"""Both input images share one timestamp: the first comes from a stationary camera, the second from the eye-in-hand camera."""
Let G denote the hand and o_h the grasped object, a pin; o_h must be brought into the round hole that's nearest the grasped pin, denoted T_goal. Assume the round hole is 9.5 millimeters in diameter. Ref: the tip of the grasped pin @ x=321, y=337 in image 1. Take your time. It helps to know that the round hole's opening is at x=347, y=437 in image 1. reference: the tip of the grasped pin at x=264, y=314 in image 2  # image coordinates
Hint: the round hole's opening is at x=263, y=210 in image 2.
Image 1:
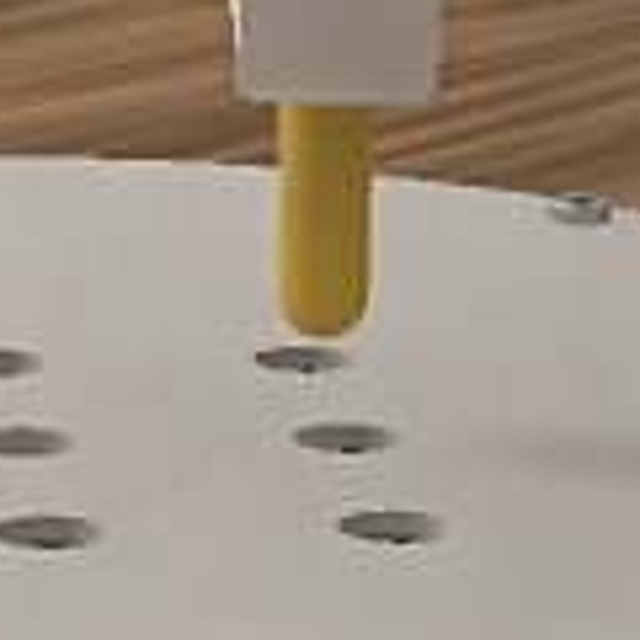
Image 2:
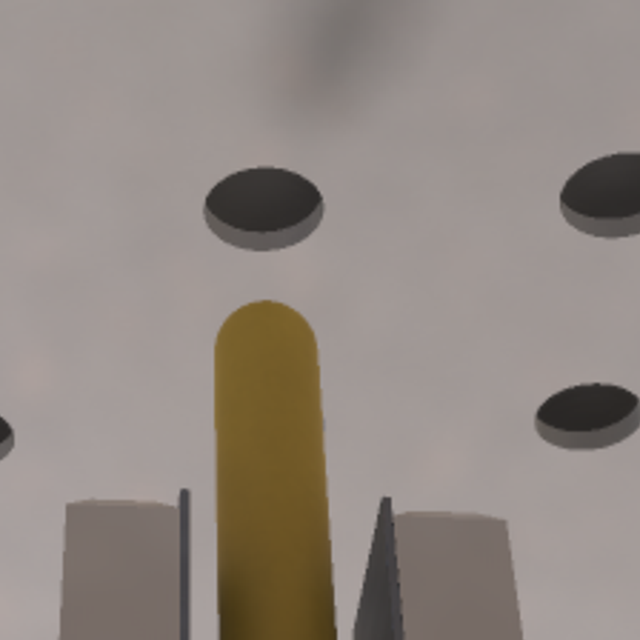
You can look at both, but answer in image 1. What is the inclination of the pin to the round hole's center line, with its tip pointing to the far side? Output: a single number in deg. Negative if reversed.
0
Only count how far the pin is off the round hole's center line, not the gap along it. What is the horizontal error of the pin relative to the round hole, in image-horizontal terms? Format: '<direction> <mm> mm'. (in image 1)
left 2 mm
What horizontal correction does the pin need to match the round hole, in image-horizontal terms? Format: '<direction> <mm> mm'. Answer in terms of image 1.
right 2 mm
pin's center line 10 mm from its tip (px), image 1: x=324, y=222
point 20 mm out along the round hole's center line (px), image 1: x=353, y=207
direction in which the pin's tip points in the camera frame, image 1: [-0.03, 0.98, 0.17]
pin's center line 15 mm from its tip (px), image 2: x=270, y=474
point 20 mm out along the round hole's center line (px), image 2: x=272, y=411
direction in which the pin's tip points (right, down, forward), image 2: [0.02, -0.70, 0.71]
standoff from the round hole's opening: 9 mm
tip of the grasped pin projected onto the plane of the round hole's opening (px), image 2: x=261, y=231
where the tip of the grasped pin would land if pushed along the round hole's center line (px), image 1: x=319, y=437
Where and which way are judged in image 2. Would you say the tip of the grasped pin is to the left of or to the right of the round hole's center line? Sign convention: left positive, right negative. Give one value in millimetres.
0
